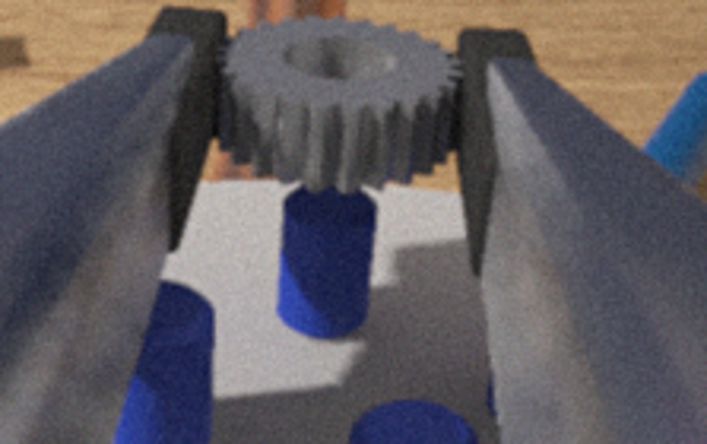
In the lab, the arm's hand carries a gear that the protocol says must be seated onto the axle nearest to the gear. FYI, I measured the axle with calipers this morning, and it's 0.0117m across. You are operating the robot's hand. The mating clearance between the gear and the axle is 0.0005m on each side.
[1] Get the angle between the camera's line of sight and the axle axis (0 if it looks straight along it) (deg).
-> 61
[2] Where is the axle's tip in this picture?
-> x=331, y=196
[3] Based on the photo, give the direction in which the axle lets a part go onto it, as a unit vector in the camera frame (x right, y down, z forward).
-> [-0.04, 0.96, 0.28]
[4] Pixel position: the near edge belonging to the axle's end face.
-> x=329, y=215
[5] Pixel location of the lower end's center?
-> x=332, y=134
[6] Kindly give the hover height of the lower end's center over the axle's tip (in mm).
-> 8.8
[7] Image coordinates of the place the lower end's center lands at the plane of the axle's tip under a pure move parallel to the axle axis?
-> x=328, y=200
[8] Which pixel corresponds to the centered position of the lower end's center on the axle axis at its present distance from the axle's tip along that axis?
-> x=336, y=131
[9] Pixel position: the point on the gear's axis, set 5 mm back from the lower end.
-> x=335, y=95
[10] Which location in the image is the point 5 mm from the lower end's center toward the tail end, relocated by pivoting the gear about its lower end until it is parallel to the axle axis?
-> x=335, y=95
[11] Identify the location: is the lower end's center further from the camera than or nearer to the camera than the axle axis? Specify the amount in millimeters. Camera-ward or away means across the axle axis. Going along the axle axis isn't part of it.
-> 0.9 mm nearer
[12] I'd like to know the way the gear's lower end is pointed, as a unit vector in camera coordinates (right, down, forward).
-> [-0.04, 0.96, 0.28]
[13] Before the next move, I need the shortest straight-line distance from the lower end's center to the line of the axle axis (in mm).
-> 0.9
